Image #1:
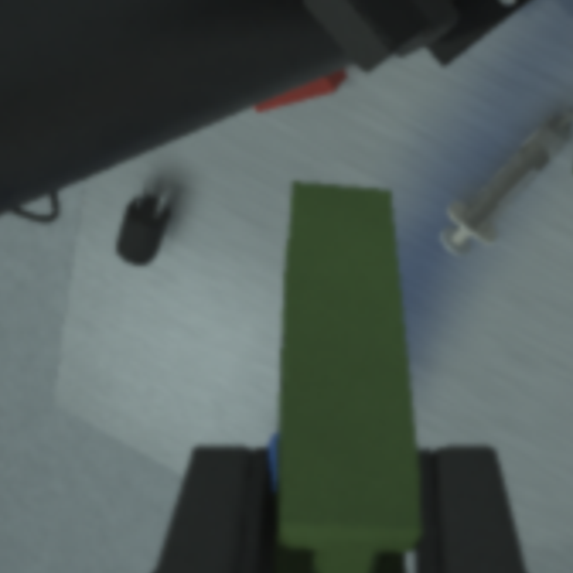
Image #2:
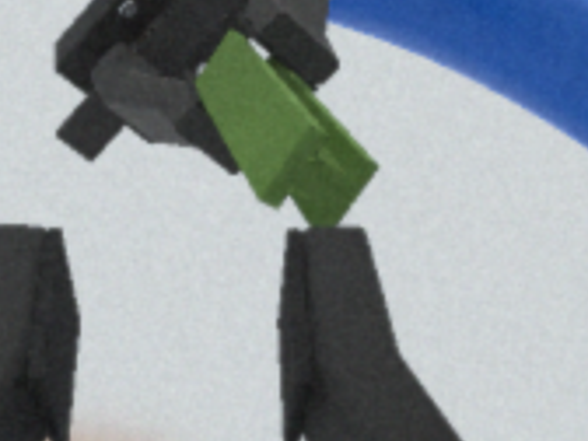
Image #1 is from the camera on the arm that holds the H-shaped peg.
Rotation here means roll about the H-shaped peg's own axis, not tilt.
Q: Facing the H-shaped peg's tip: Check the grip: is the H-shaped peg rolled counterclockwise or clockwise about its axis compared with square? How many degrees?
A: Counterclockwise, 8°
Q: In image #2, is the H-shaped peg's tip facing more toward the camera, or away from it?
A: Toward
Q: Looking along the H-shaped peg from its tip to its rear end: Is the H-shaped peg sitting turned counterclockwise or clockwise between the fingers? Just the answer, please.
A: Counterclockwise
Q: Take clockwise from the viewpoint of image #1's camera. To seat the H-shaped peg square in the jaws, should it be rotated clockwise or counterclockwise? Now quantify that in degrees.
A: Counterclockwise, 8°
